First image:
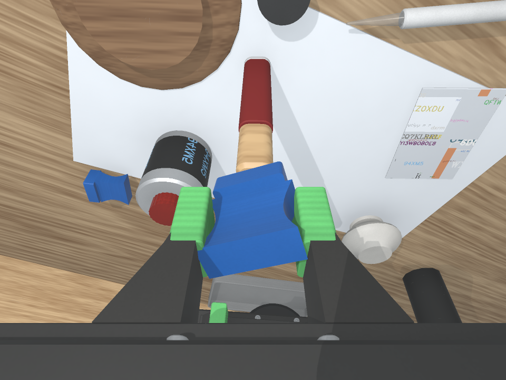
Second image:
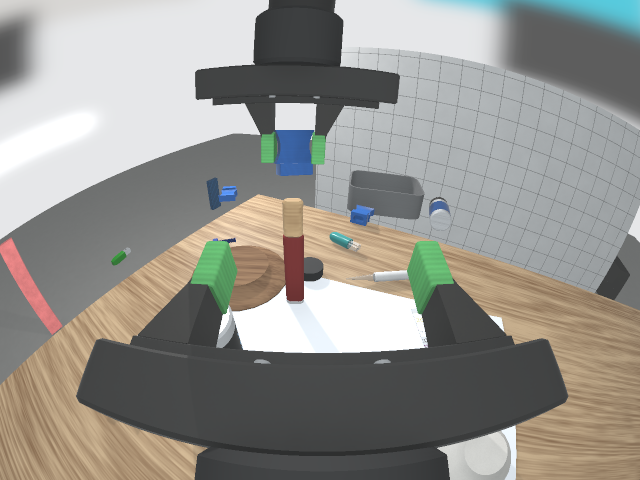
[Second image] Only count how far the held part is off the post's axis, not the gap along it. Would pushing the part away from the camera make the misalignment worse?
Yes
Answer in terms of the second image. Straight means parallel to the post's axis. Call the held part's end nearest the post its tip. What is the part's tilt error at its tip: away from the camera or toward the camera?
The tip is off by 14° toward the camera.
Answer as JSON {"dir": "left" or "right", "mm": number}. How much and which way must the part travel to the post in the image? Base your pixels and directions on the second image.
{"dir": "left", "mm": 1.4}
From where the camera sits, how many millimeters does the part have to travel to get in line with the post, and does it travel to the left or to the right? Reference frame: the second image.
1.4 mm, to the left
